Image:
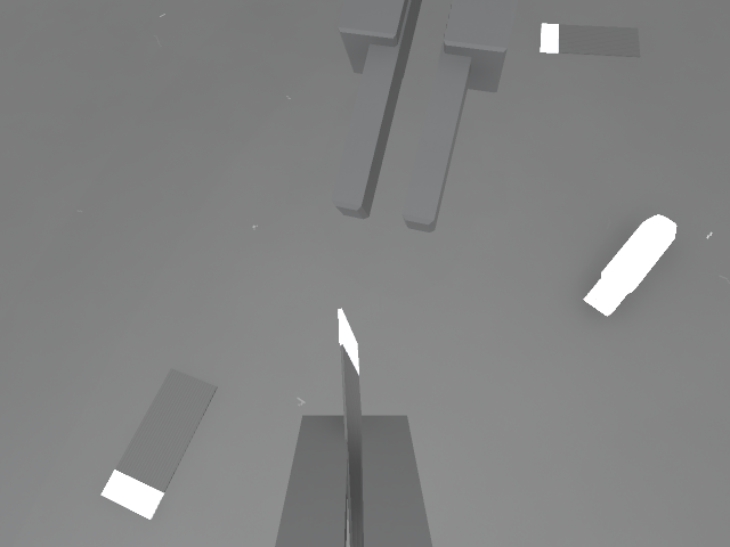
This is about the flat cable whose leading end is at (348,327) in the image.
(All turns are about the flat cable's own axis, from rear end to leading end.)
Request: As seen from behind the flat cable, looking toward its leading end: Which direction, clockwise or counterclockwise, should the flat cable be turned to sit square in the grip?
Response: Clockwise
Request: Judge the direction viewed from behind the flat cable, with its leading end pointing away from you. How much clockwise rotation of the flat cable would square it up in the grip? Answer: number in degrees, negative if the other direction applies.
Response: 10
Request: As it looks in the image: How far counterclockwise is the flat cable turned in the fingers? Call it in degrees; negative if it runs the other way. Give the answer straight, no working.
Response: 10
